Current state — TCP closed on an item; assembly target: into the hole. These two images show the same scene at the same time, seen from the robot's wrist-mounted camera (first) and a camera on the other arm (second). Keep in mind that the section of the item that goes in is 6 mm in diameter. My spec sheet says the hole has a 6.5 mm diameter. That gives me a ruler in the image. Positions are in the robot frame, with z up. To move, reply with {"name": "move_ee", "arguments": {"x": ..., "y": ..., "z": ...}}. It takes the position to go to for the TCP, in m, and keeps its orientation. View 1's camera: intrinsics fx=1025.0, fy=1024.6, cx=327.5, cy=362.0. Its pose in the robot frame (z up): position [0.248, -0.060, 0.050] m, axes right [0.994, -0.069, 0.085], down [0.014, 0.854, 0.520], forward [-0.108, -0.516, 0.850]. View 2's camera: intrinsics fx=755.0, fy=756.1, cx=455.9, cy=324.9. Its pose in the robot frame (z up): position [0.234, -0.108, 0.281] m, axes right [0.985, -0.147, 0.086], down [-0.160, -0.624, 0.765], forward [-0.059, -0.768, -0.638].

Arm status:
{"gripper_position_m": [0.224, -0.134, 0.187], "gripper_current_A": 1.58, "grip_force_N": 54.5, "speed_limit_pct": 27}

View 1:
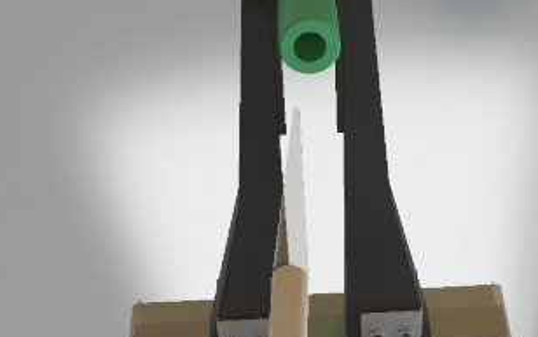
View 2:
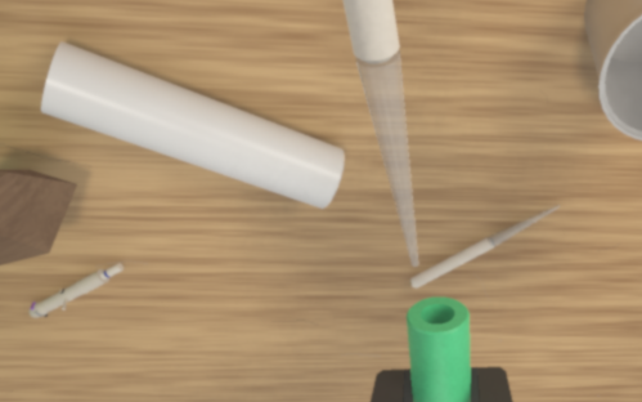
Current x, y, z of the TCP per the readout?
[0.224, -0.134, 0.187]

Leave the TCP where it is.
{"name": "move_ee", "arguments": {"x": 0.224, "y": -0.134, "z": 0.187}}

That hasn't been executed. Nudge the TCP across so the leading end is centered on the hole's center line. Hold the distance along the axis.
{"name": "move_ee", "arguments": {"x": 0.227, "y": -0.136, "z": 0.182}}
